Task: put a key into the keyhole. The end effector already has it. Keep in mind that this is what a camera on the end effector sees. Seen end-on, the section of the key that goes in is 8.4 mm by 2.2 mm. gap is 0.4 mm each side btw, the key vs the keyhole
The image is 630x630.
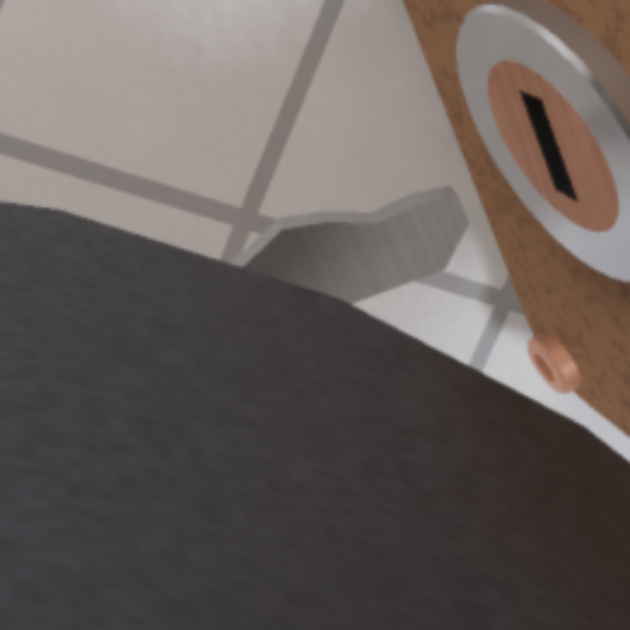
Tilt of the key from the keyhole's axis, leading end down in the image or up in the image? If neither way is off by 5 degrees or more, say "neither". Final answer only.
Down
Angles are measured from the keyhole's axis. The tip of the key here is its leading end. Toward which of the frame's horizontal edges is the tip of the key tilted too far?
Toward the bottom edge
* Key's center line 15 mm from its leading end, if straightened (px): [291, 294]
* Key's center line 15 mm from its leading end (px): [279, 273]
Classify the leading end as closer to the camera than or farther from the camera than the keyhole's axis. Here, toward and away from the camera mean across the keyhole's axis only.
Farther
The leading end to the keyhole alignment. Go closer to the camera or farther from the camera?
Closer
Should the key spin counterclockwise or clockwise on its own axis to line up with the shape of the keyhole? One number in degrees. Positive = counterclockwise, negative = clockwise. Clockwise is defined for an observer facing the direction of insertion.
-3
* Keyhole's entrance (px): [549, 145]
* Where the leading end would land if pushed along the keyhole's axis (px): [533, 164]
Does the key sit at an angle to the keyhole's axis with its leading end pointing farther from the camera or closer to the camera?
Closer
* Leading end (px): [460, 204]
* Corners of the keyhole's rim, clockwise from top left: [518, 89], [542, 98], [580, 203], [555, 190]
